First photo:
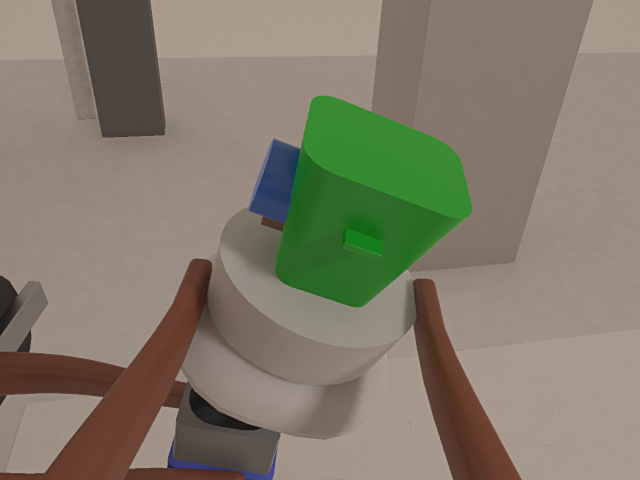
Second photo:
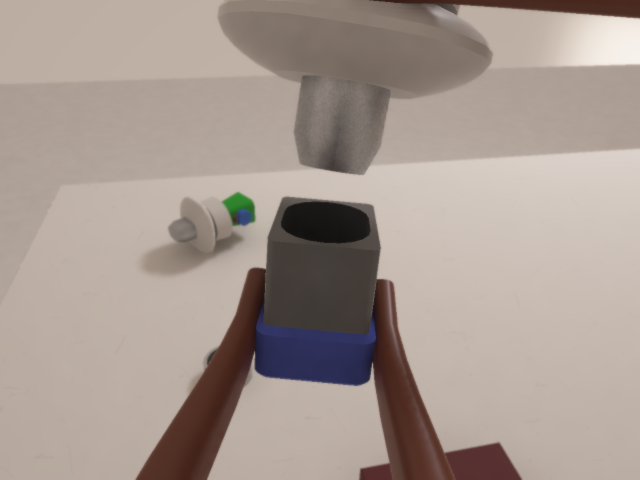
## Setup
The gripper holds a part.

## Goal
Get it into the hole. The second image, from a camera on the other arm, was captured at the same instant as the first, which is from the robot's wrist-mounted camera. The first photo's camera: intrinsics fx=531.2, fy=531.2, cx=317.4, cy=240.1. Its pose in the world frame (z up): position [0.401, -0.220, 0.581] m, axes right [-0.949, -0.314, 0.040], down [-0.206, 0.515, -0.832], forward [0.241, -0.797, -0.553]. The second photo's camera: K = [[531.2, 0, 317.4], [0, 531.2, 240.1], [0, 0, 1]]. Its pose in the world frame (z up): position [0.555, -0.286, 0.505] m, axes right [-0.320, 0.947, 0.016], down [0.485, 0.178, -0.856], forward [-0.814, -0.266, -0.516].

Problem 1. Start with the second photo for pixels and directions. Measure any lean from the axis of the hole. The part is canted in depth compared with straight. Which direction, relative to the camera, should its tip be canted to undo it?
Away from the camera

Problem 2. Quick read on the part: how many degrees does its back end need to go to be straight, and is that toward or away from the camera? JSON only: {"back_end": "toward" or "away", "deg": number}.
{"back_end": "toward", "deg": 10}

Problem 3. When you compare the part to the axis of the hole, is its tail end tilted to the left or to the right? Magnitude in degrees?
right, 4 degrees

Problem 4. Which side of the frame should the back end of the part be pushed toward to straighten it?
Left

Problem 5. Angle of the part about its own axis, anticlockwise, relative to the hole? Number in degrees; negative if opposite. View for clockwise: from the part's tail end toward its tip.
0

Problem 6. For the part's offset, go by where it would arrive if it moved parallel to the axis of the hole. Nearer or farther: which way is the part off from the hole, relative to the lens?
Farther

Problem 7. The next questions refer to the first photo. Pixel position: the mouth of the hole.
(234, 400)

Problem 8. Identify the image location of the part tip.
(258, 382)

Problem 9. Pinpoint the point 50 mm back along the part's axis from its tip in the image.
(319, 275)

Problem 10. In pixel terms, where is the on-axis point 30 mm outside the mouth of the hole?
(246, 335)

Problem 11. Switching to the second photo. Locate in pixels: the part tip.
(332, 168)

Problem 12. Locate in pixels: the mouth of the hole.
(326, 220)

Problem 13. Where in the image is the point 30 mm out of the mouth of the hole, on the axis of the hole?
(338, 83)

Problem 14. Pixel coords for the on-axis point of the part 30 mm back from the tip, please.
(355, 31)

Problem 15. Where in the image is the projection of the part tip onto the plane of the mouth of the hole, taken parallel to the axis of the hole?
(327, 212)

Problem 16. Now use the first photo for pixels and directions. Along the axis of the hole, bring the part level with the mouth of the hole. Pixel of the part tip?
(253, 403)

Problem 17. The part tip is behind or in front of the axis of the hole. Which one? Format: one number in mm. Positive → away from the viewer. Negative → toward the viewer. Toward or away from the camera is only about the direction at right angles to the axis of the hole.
0

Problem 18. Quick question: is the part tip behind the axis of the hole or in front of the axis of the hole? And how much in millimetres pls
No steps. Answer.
0 mm
